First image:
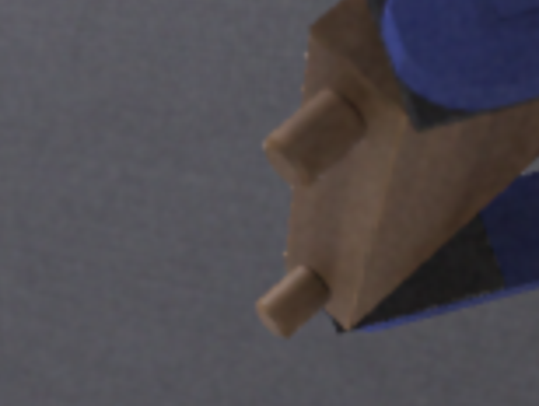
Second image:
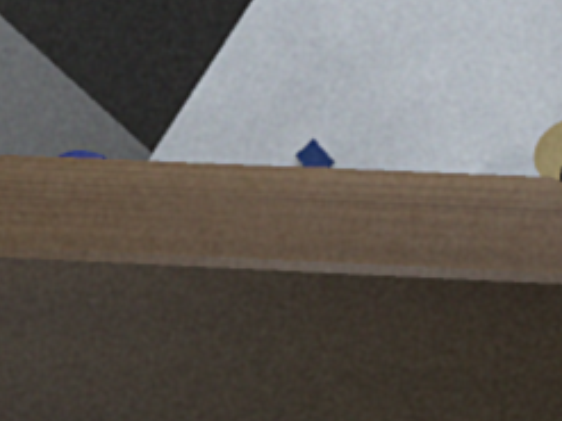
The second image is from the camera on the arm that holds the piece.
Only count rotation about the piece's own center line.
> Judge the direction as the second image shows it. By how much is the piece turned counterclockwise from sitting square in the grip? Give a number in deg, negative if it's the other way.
-2.3

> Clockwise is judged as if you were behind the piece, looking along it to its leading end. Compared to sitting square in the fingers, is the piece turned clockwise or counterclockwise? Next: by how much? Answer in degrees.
2.3° clockwise

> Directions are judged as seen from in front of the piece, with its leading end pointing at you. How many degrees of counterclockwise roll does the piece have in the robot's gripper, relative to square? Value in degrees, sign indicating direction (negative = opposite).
2.3

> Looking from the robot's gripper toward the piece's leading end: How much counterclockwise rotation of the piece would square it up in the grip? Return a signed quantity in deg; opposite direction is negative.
2.3
